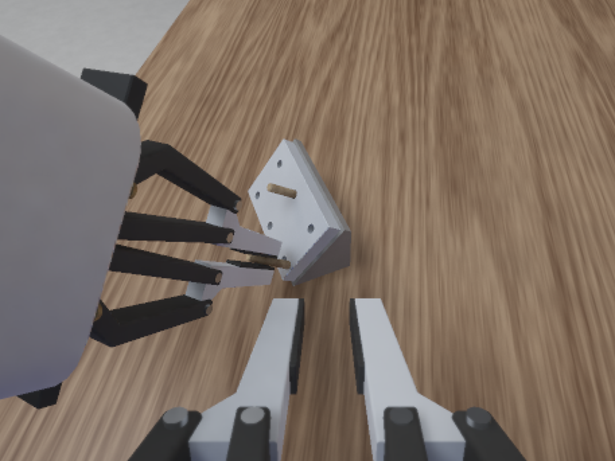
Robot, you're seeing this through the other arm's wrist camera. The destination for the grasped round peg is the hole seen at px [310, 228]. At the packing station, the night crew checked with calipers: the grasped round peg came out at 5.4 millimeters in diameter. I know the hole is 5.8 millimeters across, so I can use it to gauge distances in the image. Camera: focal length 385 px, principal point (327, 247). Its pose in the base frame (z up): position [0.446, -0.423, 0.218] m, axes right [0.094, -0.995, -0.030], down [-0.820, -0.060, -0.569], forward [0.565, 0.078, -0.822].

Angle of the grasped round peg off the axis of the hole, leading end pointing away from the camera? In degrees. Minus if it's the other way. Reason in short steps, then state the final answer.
If it were straight, the grasped round peg would be seen about 52° from end-on
It's seen about 63° from end-on
Its back end leans 63 - 52 = 11° farther from the camera, so its leading end points closer to the camera
Answer: -11
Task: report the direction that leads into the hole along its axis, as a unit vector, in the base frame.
[0.35, -0.67, -0.66]
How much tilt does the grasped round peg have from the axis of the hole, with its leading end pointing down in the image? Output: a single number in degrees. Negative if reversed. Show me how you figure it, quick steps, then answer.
Leading end at (289, 265)
20 mm back along its center line: (259, 259)
If it were straight, that would be at (262, 262)
The difference has a component of 2.3 px up in the image
At about 1.71 px/mm, that's 2.3 / 1.71 = 1.3 mm
Its back end leans asin(1.3 / 20) = 4° that way, so its leading end points down in the image
Answer: 4
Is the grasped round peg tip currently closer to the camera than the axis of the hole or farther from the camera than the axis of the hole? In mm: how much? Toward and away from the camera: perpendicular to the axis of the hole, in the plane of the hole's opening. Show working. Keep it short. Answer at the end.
Leading end at (289, 265), hole at (310, 228)
Gap along the axis ≈ 0.5 mm
Pushed straight in, it lands at (289, 265)
Its miss has a component of 14.4 px farther from the camera
Scale that way ≈ 1.04 px/mm
Offset = 14.4 / 1.04 = 13.8 mm
Answer: 13.8 mm farther
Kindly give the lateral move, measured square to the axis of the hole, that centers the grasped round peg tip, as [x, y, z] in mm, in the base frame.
[14.0, -12.7, 20.3]
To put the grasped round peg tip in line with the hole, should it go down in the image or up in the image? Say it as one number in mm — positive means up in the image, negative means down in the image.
24.1
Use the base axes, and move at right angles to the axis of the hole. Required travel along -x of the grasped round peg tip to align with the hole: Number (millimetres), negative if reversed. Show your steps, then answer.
Move down in the image ≈ -24.1 mm, along [-0.83, 0.11, -0.55]
Move farther from the camera ≈ -13.8 mm, along [0.44, 0.73, -0.52]
x: -24.1 × -0.83 + -13.8 × 0.44 = 13.9 mm
Answer: -13.9
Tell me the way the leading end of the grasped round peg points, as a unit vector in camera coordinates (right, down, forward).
[0.82, 0.21, 0.53]
